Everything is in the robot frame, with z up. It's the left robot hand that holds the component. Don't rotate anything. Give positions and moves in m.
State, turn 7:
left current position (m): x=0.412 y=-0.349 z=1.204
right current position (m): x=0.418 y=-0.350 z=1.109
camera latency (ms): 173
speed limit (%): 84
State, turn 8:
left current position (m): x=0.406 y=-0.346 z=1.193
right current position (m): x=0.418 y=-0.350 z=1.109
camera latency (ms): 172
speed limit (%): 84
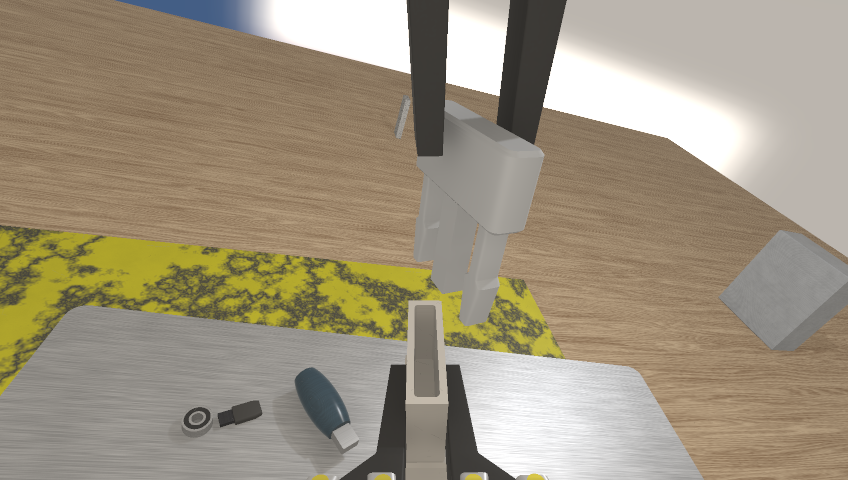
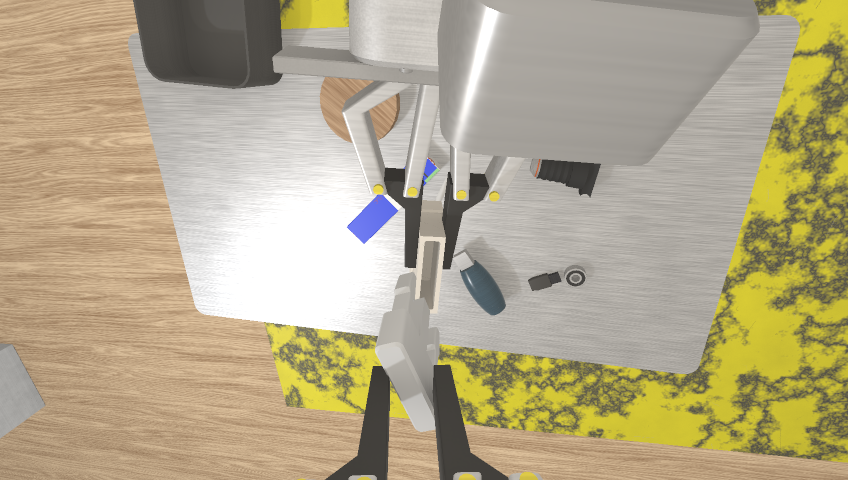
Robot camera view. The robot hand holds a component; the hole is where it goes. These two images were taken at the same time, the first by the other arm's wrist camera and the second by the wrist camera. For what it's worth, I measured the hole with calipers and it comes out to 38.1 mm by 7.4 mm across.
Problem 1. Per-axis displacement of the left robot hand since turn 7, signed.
x=-0.006 y=0.003 z=-0.011

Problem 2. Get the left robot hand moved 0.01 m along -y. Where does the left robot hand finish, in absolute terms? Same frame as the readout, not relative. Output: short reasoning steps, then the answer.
Now at x=0.406 y=-0.346 z=1.193
Move by x=0.000 y=-0.010 z=0.000
x: 0.406 + 0.000 = 0.406
y: -0.346 - 0.010 = -0.356
z: 1.193 + 0.000 = 1.193
Answer: x=0.406 y=-0.356 z=1.193
